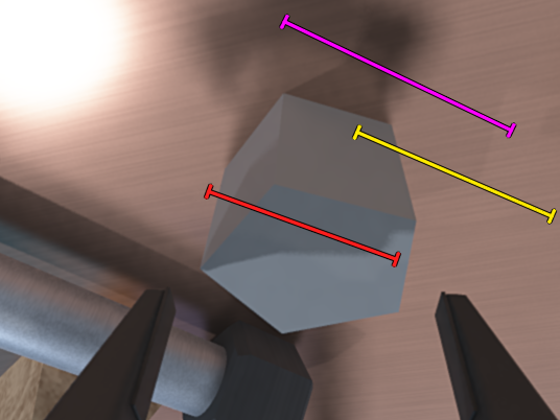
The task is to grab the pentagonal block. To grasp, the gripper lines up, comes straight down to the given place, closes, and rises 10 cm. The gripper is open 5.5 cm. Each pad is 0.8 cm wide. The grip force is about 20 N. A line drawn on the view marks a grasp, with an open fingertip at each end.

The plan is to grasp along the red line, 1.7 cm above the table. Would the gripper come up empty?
No
